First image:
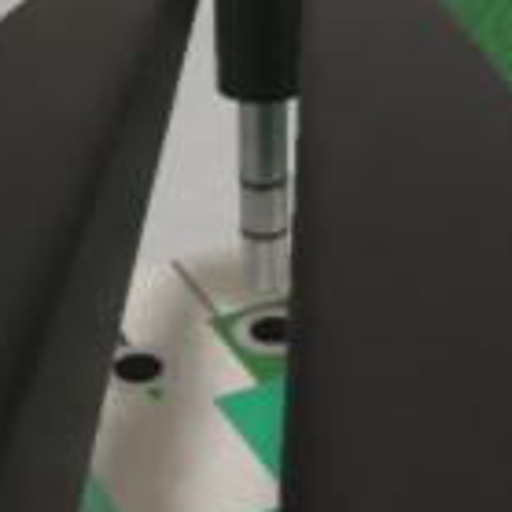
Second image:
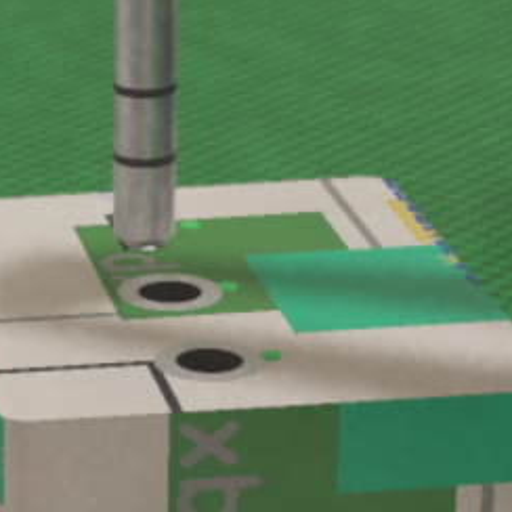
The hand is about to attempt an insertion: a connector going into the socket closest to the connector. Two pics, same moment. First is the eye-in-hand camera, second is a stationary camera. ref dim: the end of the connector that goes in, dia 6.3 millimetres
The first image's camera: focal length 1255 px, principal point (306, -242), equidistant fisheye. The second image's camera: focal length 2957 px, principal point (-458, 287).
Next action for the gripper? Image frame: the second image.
Shift the connector 2.7 mm to the right. Then guide it straight in.
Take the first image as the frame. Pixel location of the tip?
(265, 284)
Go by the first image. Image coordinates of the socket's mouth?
(273, 330)
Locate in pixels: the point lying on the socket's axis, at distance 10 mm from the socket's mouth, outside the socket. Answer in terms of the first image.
(272, 270)
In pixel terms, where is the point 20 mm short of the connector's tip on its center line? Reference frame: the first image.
(263, 155)
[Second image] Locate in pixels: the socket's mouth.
(169, 292)
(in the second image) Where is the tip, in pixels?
(143, 240)
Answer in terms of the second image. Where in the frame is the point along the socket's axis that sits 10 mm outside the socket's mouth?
(170, 203)
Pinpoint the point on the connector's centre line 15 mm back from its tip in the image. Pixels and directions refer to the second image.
(145, 103)
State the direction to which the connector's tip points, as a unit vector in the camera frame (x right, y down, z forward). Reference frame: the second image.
[0.06, 0.94, 0.35]
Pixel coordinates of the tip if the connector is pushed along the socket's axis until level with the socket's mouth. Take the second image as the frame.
(143, 293)
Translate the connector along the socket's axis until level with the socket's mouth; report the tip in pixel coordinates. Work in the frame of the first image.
(266, 320)
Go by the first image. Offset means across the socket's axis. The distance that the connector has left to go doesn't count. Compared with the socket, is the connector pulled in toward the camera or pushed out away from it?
Pushed out
